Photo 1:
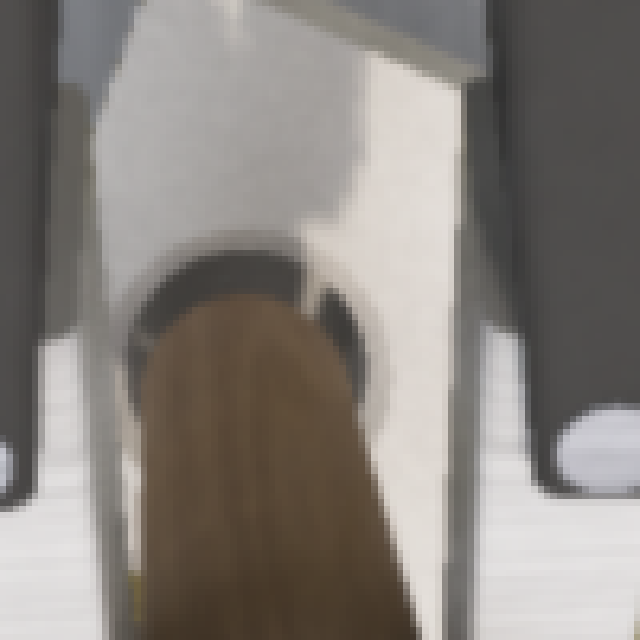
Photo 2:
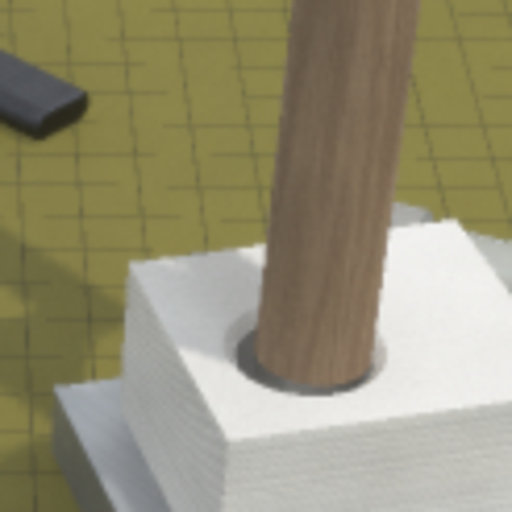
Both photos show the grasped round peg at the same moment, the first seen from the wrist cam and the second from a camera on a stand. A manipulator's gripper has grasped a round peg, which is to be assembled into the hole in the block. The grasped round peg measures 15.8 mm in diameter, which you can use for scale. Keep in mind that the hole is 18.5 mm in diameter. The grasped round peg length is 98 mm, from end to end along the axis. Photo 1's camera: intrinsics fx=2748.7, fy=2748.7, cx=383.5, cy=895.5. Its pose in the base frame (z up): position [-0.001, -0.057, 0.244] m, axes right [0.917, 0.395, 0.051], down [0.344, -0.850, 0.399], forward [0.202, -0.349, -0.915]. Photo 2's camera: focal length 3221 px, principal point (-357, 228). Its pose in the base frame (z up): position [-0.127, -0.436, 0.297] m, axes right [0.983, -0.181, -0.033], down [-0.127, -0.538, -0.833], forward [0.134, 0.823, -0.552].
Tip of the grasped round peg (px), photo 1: (245, 399)
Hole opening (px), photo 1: (246, 376)
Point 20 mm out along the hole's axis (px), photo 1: (248, 442)
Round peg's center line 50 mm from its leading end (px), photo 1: (272, 596)
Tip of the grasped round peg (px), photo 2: (313, 352)
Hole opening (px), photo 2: (304, 348)
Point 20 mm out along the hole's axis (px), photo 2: (317, 227)
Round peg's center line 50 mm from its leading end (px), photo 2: (352, 32)
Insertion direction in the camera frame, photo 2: [0.03, 0.83, 0.55]
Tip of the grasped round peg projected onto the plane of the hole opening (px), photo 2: (313, 354)
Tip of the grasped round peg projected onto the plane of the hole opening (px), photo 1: (245, 398)

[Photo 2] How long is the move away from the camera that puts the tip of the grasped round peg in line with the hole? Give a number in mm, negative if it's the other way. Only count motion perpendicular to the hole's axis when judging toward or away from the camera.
1.2

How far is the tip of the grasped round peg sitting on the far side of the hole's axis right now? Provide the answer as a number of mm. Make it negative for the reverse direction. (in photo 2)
-1.2

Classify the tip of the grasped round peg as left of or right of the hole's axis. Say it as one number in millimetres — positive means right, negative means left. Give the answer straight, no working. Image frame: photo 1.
-0.1
